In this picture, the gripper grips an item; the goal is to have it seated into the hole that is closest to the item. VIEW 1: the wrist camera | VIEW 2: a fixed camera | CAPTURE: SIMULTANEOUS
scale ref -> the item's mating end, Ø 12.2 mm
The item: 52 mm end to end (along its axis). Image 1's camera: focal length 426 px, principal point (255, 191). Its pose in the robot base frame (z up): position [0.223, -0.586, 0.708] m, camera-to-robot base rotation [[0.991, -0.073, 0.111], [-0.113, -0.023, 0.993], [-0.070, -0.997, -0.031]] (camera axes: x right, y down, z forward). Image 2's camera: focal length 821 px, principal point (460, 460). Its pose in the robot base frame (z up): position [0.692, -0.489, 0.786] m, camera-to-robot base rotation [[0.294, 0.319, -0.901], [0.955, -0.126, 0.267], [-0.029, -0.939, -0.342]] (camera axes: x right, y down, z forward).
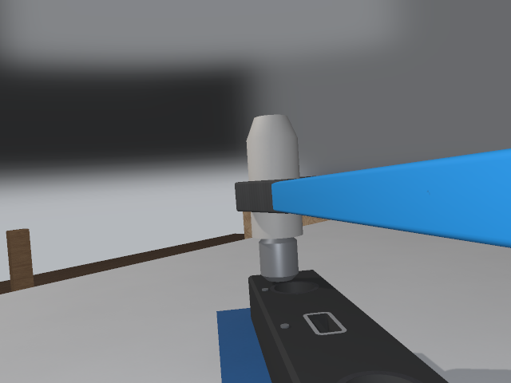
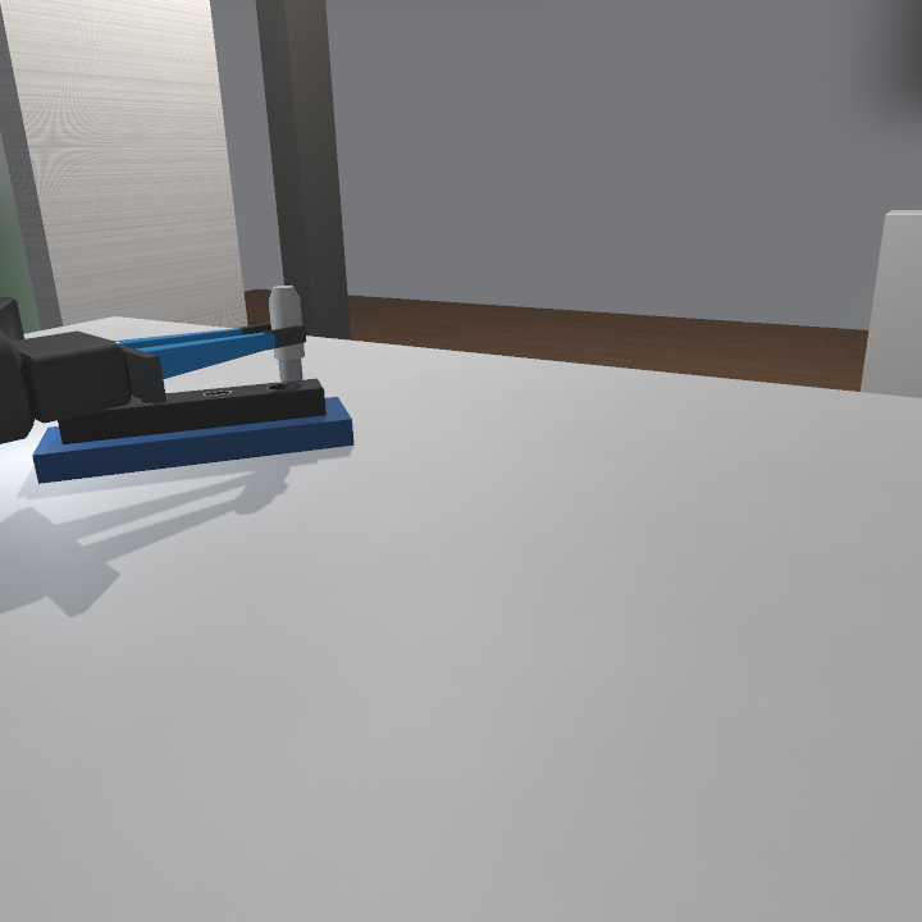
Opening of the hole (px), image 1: (294, 287)
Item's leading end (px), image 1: (279, 278)
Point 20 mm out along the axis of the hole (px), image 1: (290, 222)
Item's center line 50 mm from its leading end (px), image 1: (271, 122)
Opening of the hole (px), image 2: (280, 387)
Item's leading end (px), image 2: (291, 381)
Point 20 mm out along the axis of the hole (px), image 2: (276, 350)
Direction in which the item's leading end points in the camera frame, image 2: [0.02, 0.94, 0.35]
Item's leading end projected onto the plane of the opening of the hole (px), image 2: (292, 384)
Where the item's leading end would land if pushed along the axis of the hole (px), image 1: (280, 283)
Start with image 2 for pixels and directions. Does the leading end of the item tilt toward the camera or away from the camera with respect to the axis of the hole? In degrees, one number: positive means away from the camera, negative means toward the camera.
1
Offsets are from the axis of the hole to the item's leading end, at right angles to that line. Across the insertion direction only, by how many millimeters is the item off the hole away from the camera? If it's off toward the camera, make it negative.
+4 mm
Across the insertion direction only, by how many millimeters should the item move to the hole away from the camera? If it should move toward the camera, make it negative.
-4 mm
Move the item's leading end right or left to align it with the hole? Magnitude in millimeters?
Left, 7 mm
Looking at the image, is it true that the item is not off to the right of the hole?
No
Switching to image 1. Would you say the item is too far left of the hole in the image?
Yes
